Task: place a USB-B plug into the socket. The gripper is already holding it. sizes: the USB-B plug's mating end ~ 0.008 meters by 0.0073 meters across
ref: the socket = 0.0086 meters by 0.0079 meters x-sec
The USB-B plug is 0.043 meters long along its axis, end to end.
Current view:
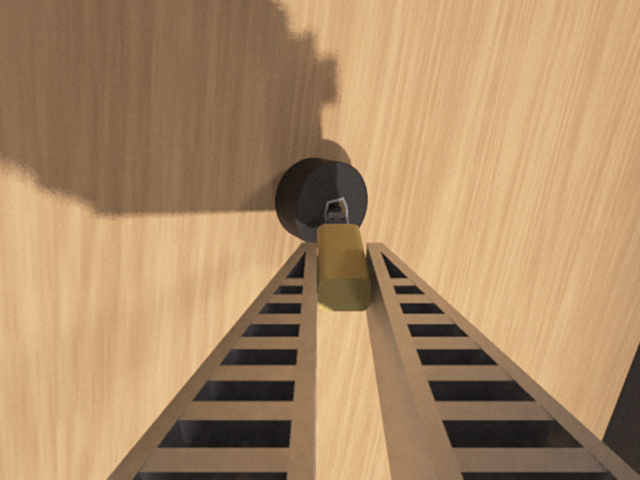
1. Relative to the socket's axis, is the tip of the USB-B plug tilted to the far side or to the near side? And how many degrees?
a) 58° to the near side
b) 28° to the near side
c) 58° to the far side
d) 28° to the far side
d
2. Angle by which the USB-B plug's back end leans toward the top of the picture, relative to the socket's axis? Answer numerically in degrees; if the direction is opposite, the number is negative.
-21
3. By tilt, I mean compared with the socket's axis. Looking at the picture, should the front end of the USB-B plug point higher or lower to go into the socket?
lower
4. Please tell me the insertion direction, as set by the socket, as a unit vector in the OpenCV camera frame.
[-0.55, -0.27, 0.79]
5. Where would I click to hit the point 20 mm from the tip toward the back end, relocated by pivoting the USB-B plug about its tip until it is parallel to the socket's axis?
[375, 237]
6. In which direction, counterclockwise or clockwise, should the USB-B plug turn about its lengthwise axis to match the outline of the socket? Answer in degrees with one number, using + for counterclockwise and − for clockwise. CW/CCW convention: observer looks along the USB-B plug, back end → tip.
3
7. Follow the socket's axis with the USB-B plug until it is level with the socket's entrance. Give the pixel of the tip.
[330, 219]
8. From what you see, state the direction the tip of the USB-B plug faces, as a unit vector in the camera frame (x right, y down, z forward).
[0.00, -0.46, 0.89]
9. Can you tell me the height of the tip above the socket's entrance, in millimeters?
4
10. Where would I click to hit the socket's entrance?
[336, 212]
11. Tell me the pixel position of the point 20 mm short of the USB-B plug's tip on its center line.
[339, 249]
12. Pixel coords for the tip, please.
[336, 222]
